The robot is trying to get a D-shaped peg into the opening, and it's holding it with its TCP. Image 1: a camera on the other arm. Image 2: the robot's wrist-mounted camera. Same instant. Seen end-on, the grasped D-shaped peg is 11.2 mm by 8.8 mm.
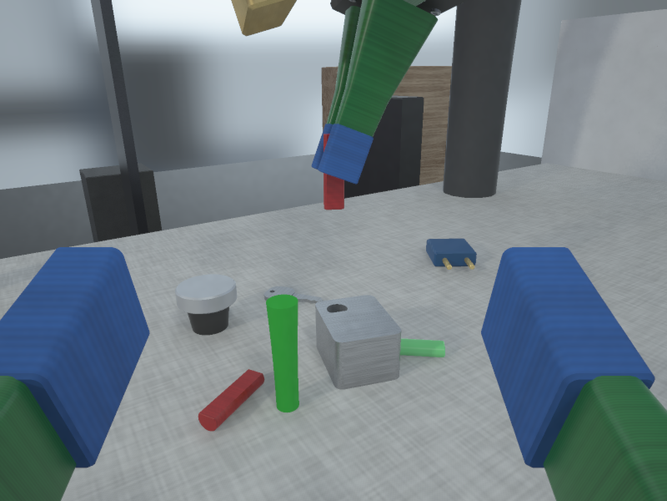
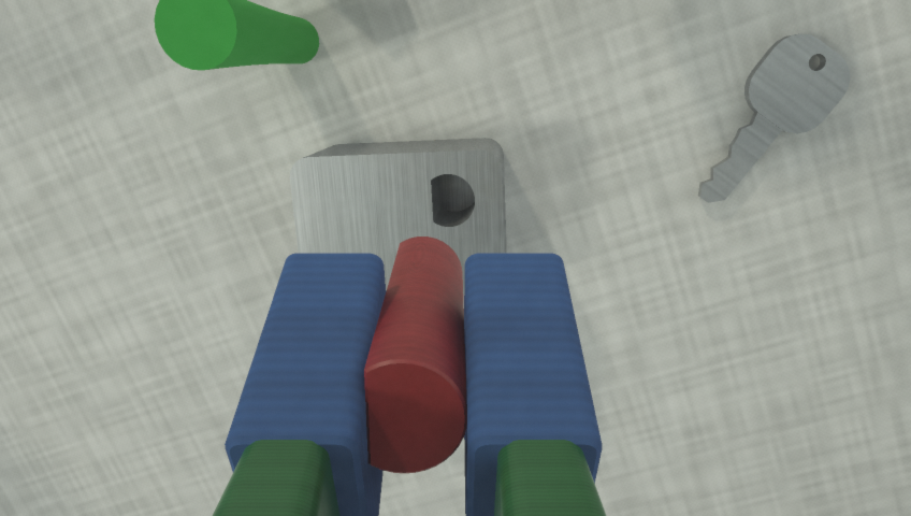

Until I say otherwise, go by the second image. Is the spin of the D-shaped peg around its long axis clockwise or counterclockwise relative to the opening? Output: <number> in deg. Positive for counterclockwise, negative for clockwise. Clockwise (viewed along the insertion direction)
-3
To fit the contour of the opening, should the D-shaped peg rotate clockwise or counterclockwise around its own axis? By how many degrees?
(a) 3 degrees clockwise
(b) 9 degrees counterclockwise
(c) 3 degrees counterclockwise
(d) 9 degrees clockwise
c
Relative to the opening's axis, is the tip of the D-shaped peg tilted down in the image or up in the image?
Up
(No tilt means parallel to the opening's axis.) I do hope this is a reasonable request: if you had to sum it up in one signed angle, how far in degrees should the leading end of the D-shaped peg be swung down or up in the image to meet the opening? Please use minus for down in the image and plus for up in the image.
-2°
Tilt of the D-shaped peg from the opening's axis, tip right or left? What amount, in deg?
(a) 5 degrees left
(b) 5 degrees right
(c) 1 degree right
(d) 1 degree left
a
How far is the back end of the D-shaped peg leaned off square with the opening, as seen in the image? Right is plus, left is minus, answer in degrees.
5°
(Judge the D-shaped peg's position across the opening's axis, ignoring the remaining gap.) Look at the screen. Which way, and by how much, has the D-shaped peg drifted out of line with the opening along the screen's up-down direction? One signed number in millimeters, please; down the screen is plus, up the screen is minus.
-1 mm
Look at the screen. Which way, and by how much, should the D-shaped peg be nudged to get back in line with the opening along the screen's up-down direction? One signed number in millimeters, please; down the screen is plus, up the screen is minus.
+1 mm
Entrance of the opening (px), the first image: [337, 308]
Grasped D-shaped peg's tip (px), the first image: [333, 208]
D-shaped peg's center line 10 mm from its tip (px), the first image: [333, 190]
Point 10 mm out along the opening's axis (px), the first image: [336, 293]
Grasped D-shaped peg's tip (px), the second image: [423, 273]
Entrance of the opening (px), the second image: [448, 200]
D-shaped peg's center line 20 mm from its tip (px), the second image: [415, 329]
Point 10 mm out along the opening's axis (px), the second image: [443, 209]
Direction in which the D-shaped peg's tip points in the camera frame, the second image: [0.00, -0.30, 0.96]
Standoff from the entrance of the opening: 60 mm
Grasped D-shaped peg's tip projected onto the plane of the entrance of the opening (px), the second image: [456, 197]
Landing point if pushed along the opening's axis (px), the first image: [335, 307]
